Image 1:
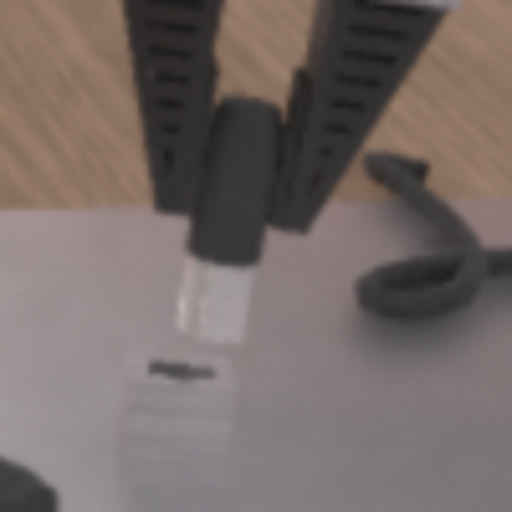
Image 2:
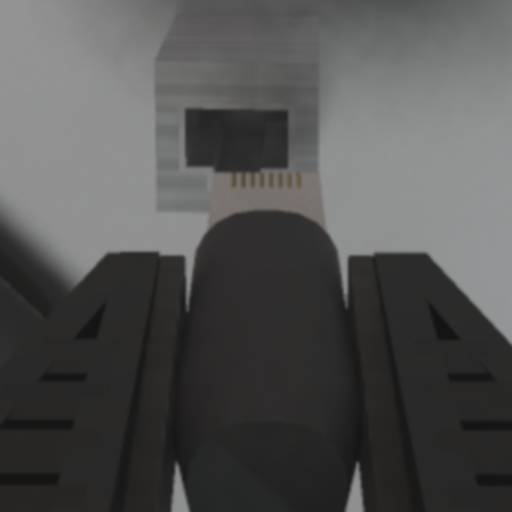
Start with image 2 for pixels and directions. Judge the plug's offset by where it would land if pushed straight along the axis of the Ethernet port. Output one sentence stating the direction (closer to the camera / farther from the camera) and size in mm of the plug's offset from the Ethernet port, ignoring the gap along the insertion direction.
The plug is 2.7 mm farther from the camera.
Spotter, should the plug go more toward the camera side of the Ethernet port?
Yes
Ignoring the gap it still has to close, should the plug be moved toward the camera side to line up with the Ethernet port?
Yes
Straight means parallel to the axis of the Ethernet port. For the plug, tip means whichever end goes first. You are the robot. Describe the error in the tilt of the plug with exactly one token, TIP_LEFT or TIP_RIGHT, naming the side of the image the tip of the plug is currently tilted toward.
TIP_LEFT
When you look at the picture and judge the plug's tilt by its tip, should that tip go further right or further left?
The tip should go further right.
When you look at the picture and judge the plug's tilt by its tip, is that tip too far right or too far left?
The tip is too far left.
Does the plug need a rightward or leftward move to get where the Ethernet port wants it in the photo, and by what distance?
Leftward, 4.4 mm
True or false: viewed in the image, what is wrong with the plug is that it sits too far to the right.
True
